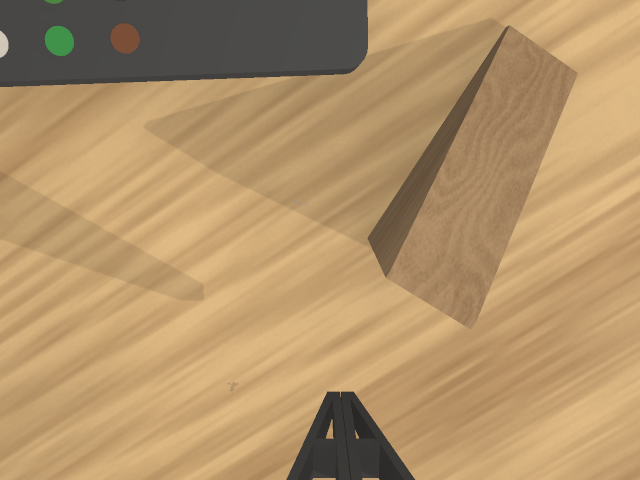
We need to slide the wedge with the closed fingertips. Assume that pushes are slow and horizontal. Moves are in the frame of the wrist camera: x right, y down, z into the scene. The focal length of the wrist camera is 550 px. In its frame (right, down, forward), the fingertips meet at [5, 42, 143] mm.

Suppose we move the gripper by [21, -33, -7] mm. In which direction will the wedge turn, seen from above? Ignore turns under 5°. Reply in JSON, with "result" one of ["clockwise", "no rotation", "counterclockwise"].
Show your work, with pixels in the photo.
The push goes from [340, 400] to [425, 273].
In the photo, it goes mostly up.
The center of mass is at [460, 194]. Projected to the push's height, it's at [475, 202].
The push's line passes through the center of mass.
Pushing up, through the center of mass, slides it with almost no turn.
Answer: {"result": "no rotation"}
